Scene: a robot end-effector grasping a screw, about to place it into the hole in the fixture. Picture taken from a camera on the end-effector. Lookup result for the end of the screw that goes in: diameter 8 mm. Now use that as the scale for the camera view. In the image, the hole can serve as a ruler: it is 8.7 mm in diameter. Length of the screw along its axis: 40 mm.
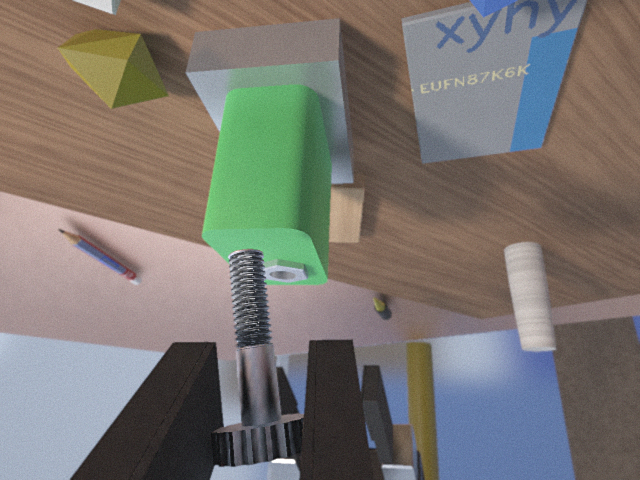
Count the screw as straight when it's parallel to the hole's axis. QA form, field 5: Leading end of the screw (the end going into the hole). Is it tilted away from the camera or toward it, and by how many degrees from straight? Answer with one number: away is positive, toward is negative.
-3°
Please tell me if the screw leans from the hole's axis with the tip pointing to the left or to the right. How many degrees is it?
Left, 12 degrees
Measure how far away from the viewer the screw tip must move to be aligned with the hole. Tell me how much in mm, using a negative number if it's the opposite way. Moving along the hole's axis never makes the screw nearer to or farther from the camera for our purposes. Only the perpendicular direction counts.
38
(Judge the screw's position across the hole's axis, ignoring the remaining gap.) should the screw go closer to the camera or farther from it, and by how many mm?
farther from the camera, 38 mm
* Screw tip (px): x=245, y=253
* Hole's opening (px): x=283, y=275
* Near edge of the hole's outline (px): x=284, y=271
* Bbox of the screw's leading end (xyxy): [228, 248, 263, 259]
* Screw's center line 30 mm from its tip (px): x=259, y=397
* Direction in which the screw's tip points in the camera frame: [-0.15, -0.94, 0.32]
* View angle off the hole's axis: 72 degrees
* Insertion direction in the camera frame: [0.04, -0.92, 0.39]
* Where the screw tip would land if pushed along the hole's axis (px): x=249, y=222
